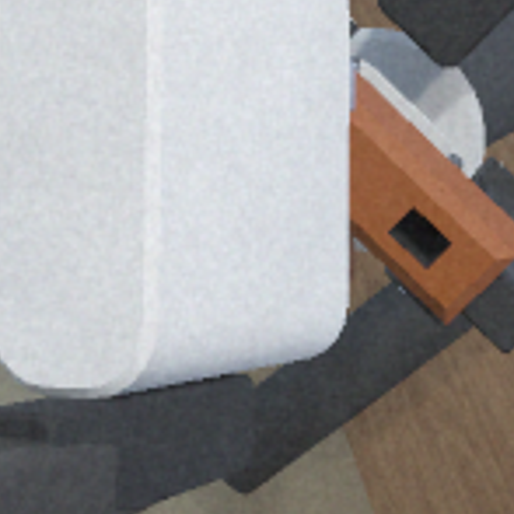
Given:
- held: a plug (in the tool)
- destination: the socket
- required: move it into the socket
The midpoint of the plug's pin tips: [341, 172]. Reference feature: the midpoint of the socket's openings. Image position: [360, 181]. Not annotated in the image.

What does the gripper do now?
Tilt the plug's back end 13.5° to the right and 13.3° toward the bottom of the picture, pivoting on its tip. Roll it 43.7° anticlockwise, as seen from its back end. Move the plug 2.0 mm to the right and 1.8 mm toward the bottom of the picture. Then slide it straight in.
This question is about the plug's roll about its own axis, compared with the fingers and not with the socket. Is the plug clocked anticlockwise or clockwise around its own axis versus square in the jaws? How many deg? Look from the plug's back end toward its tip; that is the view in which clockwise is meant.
0.0°
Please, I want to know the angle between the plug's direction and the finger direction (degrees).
0.0°
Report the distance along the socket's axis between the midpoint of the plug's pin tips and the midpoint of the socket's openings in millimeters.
Can't tell exactly when looking along the axis: about 0 to 16 mm. A side view would help.
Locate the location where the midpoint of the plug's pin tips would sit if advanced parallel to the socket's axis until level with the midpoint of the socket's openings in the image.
[345, 167]
